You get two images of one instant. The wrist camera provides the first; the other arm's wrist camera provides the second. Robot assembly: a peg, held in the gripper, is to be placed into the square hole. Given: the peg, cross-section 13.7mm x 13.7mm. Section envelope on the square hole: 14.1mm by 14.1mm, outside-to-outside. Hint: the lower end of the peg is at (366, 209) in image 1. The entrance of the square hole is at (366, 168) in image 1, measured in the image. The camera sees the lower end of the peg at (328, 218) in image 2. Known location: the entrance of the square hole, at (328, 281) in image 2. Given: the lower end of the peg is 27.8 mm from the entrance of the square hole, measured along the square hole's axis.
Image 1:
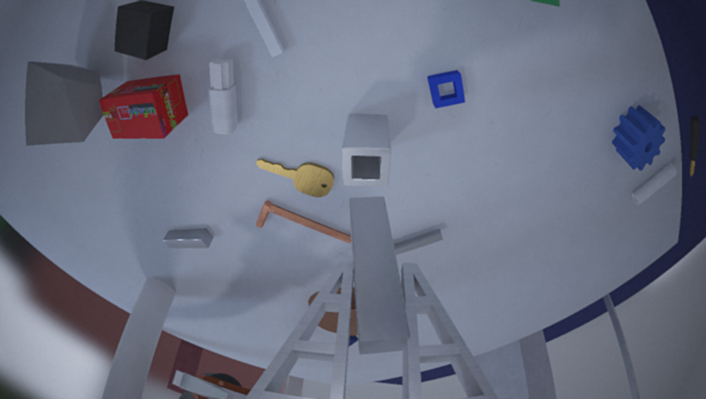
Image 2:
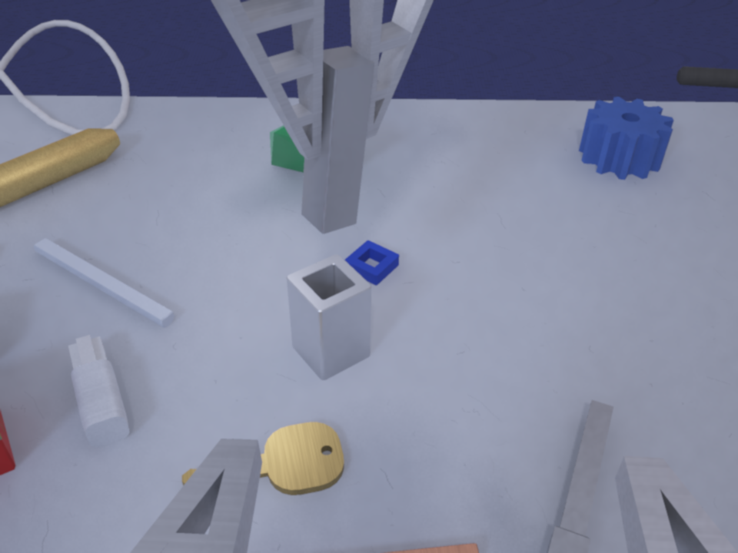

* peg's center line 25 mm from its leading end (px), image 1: (373, 260)
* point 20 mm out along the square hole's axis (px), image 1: (364, 196)
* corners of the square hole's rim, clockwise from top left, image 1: (351, 155), (381, 156), (380, 180), (351, 179)
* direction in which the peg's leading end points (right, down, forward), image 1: [-0.06, -0.68, 0.73]
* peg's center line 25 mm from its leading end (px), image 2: (334, 151)
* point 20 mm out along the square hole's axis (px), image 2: (327, 237)
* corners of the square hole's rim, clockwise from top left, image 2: (301, 278), (334, 263), (356, 284), (322, 300)
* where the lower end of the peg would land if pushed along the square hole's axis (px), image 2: (330, 280)
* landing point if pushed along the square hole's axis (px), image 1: (367, 168)
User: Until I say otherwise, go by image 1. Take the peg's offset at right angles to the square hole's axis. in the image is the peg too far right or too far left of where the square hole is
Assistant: too far right
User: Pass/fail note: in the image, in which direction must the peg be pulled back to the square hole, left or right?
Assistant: Left
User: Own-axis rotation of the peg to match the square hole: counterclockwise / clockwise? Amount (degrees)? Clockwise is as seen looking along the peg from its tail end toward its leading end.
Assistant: 0°
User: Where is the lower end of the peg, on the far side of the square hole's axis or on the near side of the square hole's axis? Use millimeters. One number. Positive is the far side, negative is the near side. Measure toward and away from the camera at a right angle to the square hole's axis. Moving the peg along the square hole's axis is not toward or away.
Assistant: 0.1
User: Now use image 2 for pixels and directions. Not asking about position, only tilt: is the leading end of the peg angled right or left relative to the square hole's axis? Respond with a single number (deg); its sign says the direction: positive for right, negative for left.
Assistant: -6
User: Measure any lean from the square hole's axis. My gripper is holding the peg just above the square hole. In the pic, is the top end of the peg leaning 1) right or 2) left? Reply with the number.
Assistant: 1
